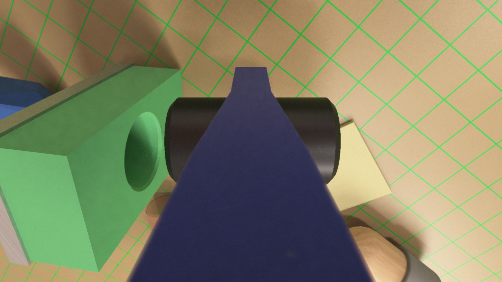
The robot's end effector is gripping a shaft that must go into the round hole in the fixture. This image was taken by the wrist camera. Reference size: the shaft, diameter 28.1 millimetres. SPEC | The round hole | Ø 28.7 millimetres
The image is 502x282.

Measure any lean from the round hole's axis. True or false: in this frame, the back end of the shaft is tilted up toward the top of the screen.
True
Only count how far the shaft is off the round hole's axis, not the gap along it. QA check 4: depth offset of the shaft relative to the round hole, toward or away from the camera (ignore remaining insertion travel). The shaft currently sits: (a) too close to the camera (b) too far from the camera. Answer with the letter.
a
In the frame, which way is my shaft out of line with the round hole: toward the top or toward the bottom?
top
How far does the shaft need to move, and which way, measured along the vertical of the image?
4.8 mm toward the bottom
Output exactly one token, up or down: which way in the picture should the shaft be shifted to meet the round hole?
down
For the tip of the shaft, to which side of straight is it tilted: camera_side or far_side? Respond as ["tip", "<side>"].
["tip", "camera_side"]
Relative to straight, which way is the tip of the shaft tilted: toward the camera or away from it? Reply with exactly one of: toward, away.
toward
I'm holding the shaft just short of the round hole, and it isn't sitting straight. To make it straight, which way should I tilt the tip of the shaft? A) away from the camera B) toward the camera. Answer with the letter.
A
